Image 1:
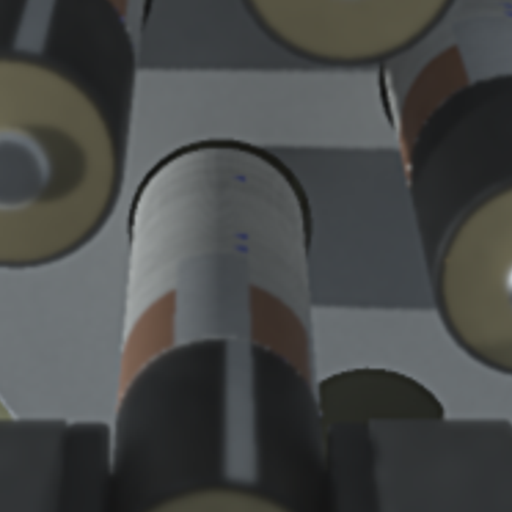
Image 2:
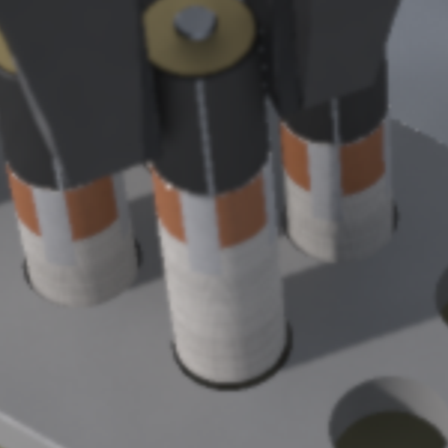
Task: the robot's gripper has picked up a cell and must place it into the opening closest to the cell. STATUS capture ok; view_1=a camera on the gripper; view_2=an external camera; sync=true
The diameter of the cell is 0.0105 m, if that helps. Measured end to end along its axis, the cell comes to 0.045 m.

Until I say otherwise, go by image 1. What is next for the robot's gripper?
It's lined up and straight, so push it straight in.
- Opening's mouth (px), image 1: [220, 228]
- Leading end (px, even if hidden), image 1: [218, 226]
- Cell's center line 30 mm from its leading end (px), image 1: [218, 444]
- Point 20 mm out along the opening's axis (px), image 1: [220, 358]
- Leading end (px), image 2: [230, 339]
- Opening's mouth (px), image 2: [232, 341]
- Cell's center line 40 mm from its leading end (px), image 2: [200, 62]
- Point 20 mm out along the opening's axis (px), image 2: [217, 210]
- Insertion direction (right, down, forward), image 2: [-0.02, 0.64, 0.77]
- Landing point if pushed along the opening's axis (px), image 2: [231, 341]
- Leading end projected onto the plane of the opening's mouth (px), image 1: [218, 225]
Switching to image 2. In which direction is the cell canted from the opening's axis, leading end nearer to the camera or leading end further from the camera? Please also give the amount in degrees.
Further, 1°
